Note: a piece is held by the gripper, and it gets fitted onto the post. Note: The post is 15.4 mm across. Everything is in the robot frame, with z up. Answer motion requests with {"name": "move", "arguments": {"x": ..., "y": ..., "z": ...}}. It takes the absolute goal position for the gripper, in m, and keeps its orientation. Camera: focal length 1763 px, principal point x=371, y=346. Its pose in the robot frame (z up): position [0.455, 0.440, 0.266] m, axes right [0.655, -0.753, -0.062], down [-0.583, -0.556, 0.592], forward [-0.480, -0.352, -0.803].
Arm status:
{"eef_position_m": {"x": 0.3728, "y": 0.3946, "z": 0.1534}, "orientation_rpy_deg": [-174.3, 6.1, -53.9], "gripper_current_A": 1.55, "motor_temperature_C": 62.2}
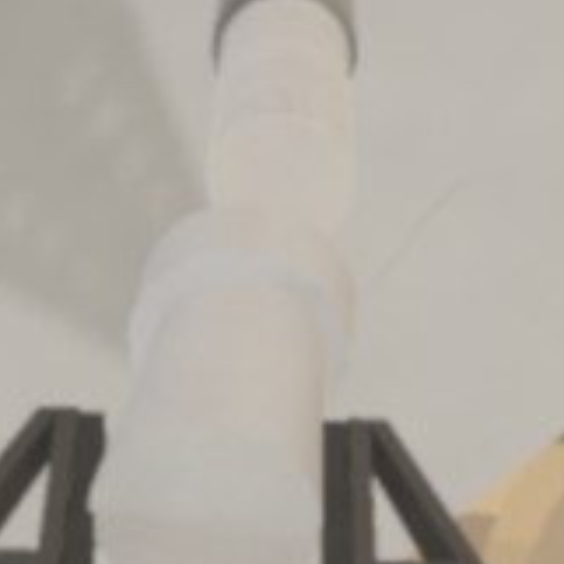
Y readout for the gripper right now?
0.3946
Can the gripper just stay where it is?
{"name": "move", "arguments": {"x": 0.3728, "y": 0.3946, "z": 0.1534}}
